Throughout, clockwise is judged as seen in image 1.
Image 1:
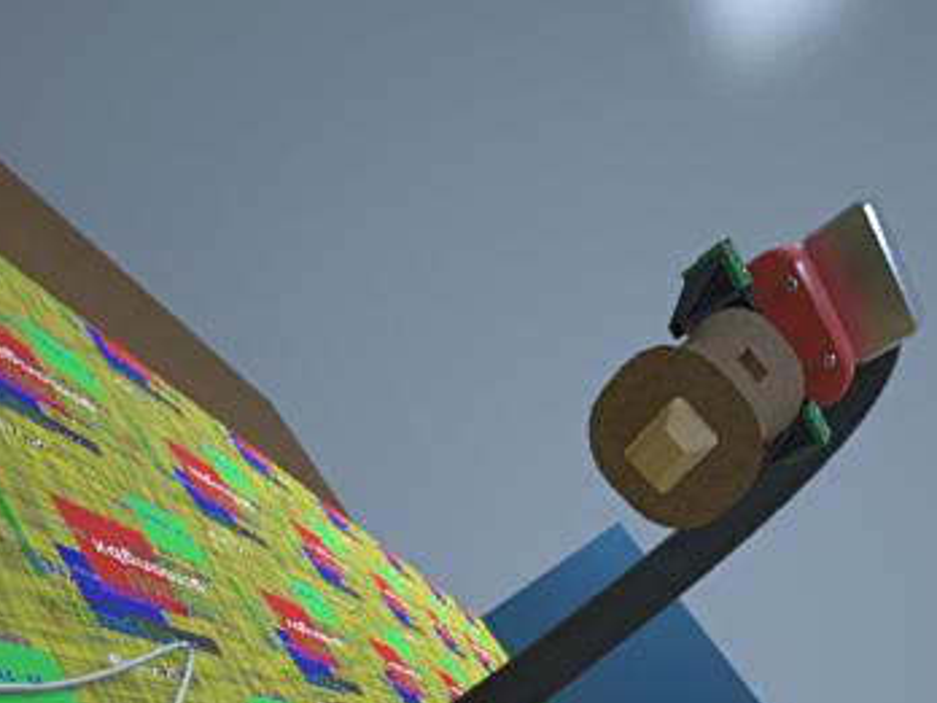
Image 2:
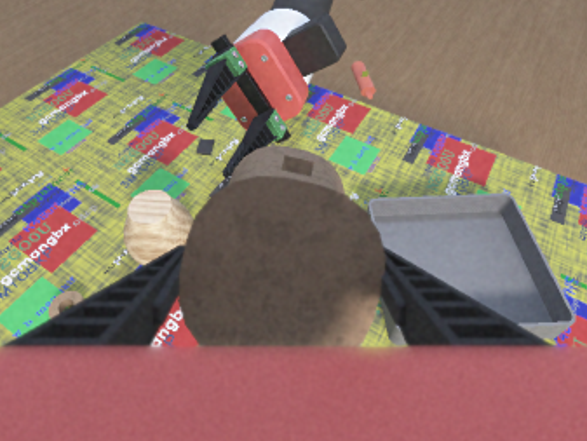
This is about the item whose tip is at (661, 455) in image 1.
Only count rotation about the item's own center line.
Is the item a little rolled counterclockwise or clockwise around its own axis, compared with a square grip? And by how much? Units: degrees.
Counterclockwise, 12.6°
